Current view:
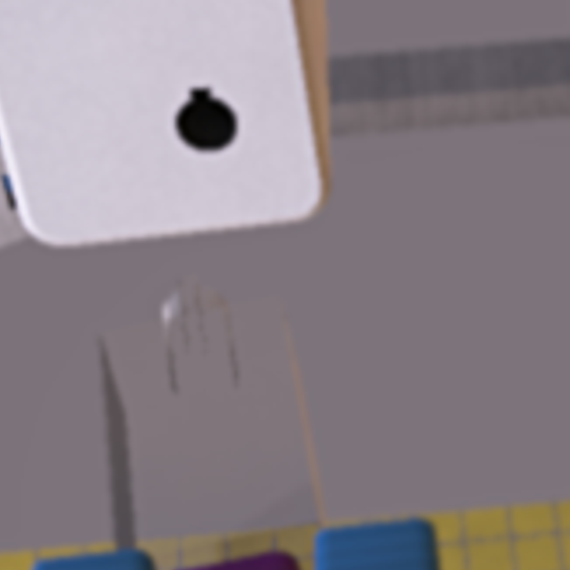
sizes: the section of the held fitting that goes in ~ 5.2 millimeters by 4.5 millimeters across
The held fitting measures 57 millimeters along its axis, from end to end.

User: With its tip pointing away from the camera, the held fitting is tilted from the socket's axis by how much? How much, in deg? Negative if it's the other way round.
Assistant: 1
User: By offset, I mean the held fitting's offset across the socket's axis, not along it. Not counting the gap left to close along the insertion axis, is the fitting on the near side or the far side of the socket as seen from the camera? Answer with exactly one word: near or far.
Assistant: near
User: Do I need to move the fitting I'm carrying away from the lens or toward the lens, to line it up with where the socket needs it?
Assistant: I need to move it away from the lens.
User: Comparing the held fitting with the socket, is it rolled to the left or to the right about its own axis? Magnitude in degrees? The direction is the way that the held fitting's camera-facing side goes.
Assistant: Left, 3 degrees
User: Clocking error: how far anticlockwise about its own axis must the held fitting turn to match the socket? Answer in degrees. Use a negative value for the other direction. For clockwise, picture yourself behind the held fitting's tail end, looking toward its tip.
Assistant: -3
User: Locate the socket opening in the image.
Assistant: (206, 124)
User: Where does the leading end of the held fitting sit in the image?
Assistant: (195, 311)
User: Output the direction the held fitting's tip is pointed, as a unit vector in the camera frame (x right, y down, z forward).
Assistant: [-0.17, -0.68, 0.71]
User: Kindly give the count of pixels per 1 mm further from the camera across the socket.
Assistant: 11.1
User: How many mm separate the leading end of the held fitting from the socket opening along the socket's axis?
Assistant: 29.8 mm
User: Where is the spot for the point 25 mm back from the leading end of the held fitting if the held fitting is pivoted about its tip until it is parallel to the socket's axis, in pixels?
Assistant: (183, 537)
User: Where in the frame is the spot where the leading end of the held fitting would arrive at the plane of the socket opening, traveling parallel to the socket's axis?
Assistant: (207, 103)
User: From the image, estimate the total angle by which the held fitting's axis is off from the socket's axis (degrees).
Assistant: 6 degrees
